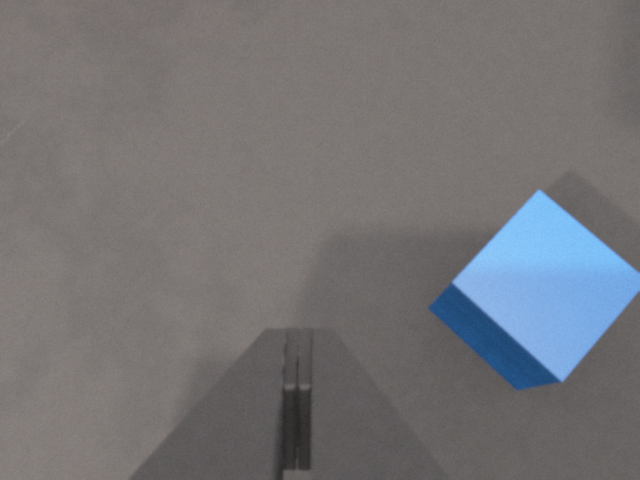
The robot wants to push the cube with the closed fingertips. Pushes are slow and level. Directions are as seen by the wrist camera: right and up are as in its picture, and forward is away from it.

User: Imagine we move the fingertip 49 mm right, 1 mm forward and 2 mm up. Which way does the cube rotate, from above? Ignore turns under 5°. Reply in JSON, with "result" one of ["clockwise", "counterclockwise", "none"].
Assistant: {"result": "counterclockwise"}

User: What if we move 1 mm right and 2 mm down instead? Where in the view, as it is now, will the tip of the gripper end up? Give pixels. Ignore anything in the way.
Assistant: (303, 379)

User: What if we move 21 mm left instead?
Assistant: (178, 365)

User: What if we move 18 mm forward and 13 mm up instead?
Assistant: (302, 284)

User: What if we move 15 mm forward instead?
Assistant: (302, 350)
